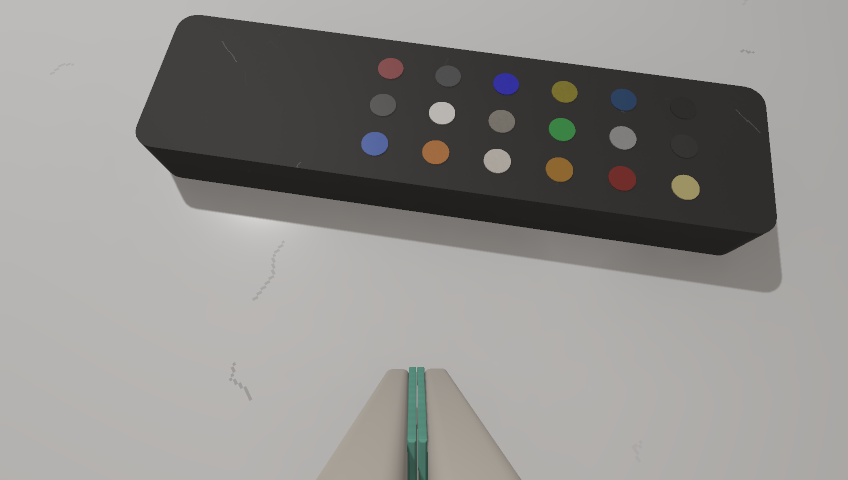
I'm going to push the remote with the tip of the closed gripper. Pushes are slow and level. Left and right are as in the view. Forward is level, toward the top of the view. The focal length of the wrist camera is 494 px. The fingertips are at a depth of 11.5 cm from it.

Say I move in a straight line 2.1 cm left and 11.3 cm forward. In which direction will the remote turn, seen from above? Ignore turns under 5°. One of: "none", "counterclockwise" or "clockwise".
clockwise
